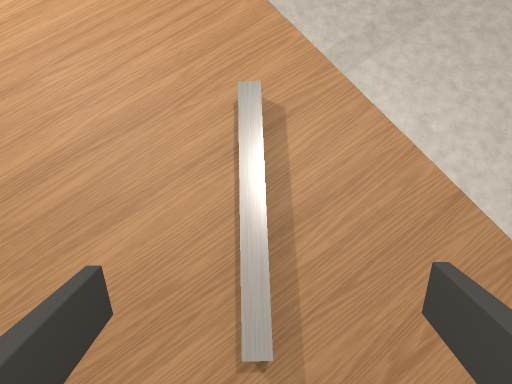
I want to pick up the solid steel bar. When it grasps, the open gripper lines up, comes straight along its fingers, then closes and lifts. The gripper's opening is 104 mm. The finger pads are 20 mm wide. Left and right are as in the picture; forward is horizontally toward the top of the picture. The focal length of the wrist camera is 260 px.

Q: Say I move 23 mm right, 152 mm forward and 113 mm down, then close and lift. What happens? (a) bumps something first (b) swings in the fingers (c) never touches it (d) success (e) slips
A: b

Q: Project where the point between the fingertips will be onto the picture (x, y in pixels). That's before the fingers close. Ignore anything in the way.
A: (288, 102)

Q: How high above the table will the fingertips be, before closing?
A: 13 mm
